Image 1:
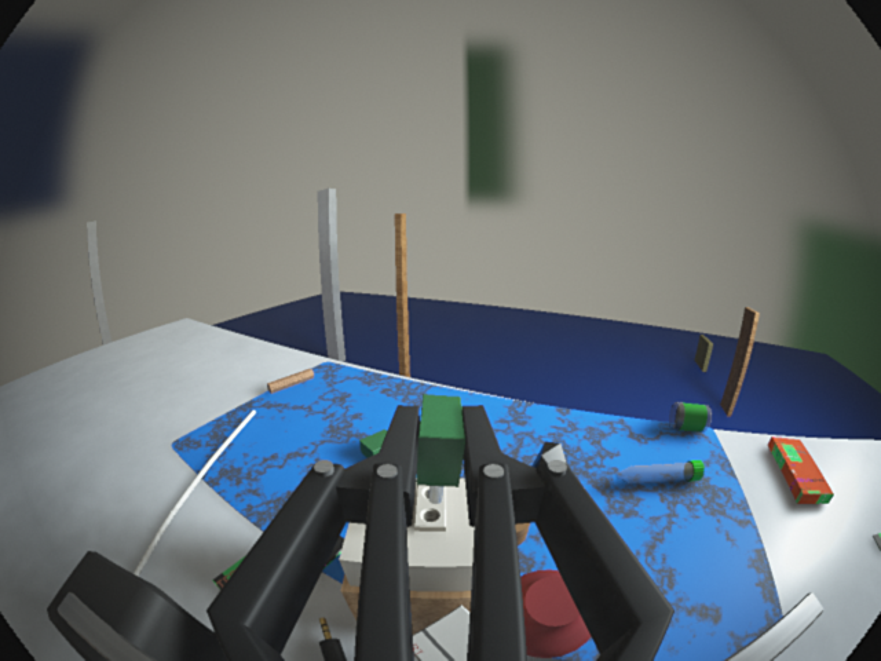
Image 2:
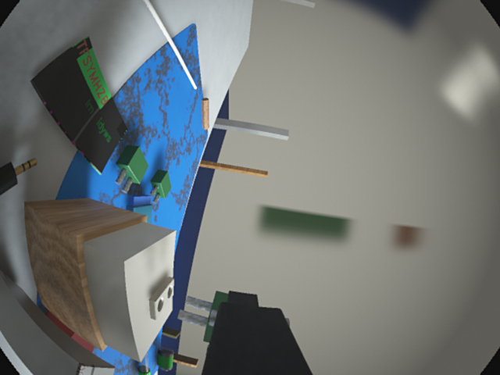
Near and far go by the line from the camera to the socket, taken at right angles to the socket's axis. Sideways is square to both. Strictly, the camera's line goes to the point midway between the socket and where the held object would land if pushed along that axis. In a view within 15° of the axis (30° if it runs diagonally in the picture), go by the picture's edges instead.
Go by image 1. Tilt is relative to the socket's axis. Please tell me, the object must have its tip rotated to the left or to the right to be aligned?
To the right.
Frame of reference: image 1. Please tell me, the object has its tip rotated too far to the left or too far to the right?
Too far to the left.
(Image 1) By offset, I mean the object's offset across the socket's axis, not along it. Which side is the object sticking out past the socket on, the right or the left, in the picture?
right
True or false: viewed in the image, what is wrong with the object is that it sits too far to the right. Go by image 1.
True
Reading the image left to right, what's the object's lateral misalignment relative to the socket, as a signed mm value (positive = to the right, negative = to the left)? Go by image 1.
+1.9 mm
